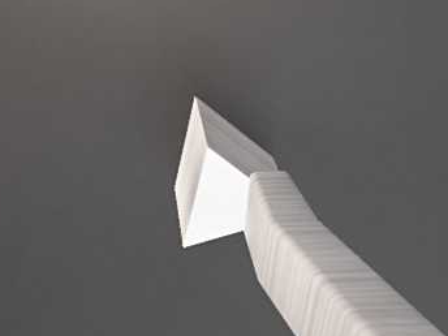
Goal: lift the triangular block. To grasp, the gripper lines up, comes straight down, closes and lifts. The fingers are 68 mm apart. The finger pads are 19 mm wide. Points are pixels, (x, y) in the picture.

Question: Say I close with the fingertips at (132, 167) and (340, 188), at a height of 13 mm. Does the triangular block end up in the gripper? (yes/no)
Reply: yes
